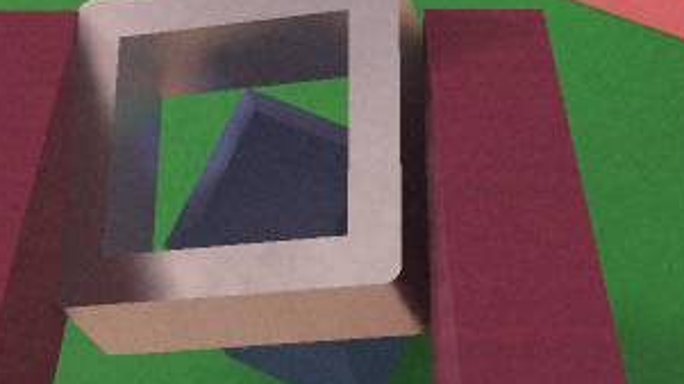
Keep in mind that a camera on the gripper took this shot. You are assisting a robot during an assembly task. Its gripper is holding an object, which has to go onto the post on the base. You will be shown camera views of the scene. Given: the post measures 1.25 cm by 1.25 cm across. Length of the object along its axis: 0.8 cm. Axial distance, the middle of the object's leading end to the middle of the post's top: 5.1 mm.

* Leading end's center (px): (266,189)
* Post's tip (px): (284,188)
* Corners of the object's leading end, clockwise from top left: (122,62), (426,26), (432,335), (99,357)
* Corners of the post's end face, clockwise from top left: (254,110), (370,156), (315,270), (198,220)
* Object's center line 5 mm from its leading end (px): (243,154)
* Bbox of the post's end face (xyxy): [198, 110, 370, 270]
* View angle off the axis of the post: 22°
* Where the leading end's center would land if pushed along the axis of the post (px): (277,216)

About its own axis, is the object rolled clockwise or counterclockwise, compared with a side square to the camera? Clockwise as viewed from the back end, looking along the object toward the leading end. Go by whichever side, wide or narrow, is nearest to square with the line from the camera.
Clockwise

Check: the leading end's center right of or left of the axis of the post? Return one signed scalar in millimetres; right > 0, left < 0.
-1.1

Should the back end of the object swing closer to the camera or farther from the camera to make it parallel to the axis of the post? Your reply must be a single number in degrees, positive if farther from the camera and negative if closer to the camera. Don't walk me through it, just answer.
-7

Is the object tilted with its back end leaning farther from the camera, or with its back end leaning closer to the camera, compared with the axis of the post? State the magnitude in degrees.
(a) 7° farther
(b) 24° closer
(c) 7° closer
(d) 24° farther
a

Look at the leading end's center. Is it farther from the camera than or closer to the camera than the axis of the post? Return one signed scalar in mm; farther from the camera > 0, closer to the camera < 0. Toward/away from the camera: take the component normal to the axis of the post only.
-1.7

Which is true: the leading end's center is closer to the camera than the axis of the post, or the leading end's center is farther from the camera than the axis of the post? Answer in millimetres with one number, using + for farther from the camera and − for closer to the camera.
-1.7

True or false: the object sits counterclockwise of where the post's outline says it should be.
True.

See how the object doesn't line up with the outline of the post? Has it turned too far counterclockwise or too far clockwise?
counterclockwise

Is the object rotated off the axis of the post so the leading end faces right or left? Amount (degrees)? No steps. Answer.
6° right

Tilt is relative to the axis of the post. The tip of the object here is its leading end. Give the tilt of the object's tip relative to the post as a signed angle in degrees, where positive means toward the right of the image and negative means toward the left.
+6°
